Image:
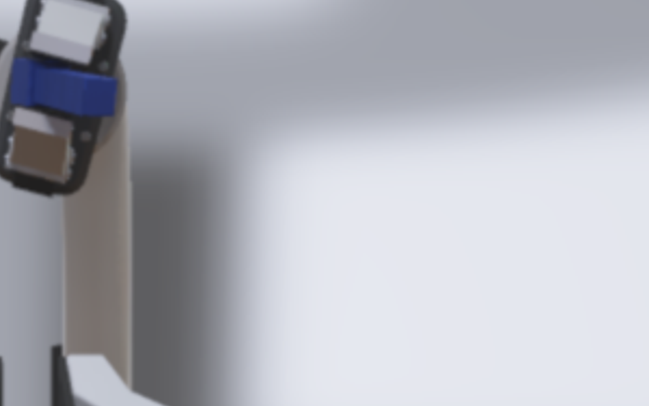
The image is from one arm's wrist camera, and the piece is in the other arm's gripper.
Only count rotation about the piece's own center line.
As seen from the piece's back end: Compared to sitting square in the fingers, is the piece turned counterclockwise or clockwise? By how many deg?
Clockwise, 11°
